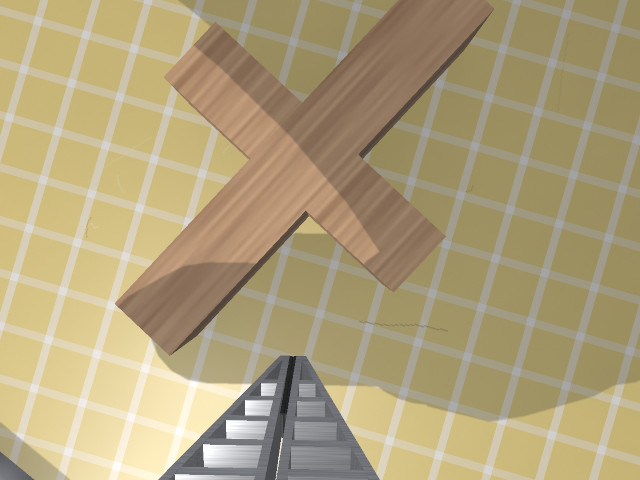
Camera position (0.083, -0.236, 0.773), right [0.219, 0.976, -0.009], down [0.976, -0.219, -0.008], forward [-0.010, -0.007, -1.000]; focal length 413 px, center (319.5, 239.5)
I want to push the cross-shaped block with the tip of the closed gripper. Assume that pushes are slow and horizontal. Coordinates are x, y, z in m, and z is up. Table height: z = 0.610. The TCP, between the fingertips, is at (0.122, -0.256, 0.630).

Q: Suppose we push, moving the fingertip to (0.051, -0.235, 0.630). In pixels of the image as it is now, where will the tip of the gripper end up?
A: (307, 152)

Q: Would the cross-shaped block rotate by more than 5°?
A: No

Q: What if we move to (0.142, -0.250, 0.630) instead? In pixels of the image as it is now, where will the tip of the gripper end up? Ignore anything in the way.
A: (323, 416)

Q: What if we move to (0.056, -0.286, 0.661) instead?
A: (125, 185)

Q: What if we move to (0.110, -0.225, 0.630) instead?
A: (373, 312)
